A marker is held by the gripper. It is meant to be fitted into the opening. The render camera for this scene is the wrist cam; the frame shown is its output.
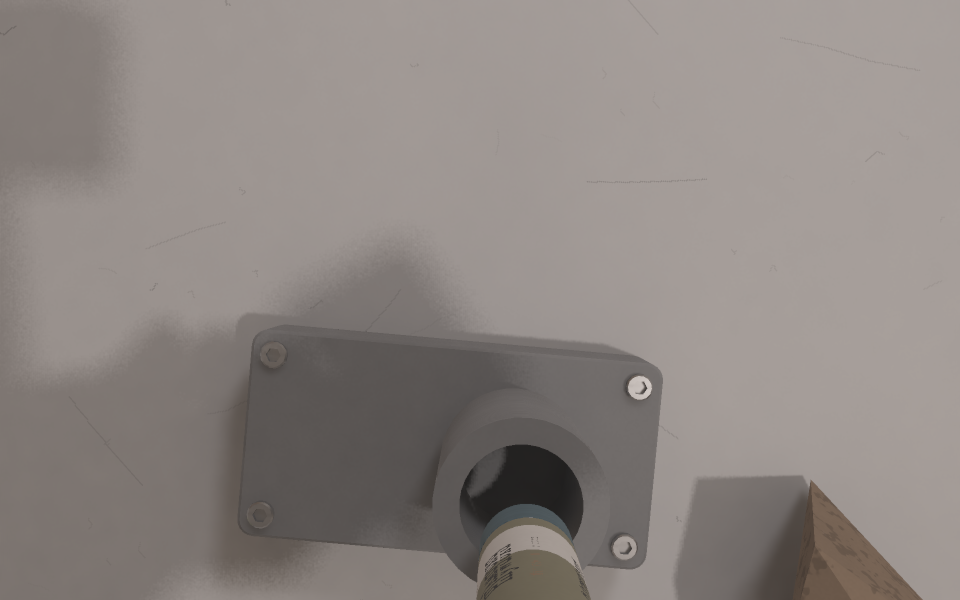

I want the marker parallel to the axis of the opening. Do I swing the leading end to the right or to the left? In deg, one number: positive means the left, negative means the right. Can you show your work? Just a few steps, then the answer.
Leading end at (526, 549)
20 mm back along its center line: (529, 579)
If it were straight, that would be at (532, 582)
The difference has a component of 2.3 px to the left
At about 6.35 px/mm, that's 2.3 / 6.35 = 0.4 mm
Its rear end leans asin(0.4 / 20) = 1° that way, so its leading end points to the right
Final answer: 1
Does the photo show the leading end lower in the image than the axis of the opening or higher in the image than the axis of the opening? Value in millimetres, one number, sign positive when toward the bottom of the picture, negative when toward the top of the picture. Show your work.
Leading end at (526, 549), opening at (521, 506)
Gap along the axis ≈ 8.7 mm
Pushed straight in, it lands at (523, 537)
Its miss has a component of 30.9 px toward the bottom of the picture
Scale that way ≈ 5.4 px/mm
Offset = 30.9 / 5.4 = 5.7 mm
Final answer: 5.7
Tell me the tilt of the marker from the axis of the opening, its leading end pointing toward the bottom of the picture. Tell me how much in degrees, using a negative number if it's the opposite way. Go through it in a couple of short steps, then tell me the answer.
Leading end at (526, 549)
20 mm back along its center line: (529, 579)
If it were straight, that would be at (532, 582)
The difference has a component of 3.3 px toward the top of the picture
At about 6.3 px/mm, that's 3.3 / 6.3 = 0.5 mm
Its rear end leans asin(0.5 / 20) = 1° that way, so its leading end points toward the bottom of the picture
Final answer: 1
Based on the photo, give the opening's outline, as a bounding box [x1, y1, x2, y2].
[459, 444, 583, 567]
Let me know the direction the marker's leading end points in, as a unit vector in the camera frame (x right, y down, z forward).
[0.02, 0.00, 1.00]
